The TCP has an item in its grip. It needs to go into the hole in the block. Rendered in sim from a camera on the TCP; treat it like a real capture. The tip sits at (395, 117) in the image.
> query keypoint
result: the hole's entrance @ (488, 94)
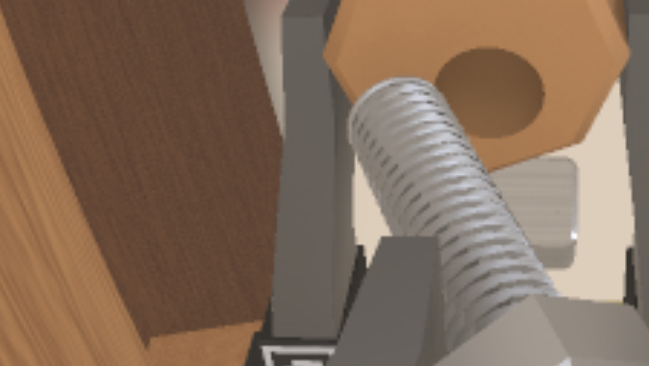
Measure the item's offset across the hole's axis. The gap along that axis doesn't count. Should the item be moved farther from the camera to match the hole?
No
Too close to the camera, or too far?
Too far.
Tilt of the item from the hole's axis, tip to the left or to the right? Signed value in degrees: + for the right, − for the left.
-23.4
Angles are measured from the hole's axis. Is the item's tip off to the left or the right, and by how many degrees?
The left, 23.4°
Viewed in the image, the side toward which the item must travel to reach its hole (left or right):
Right
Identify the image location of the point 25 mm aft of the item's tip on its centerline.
(449, 220)
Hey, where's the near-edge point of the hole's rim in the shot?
(497, 48)
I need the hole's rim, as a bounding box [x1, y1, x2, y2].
[433, 47, 543, 138]
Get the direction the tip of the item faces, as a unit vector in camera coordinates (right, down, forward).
[-0.39, -0.61, 0.69]
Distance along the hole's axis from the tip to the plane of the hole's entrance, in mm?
6 mm
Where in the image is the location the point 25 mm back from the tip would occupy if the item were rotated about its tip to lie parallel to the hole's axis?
(373, 226)
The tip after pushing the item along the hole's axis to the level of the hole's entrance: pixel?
(399, 94)
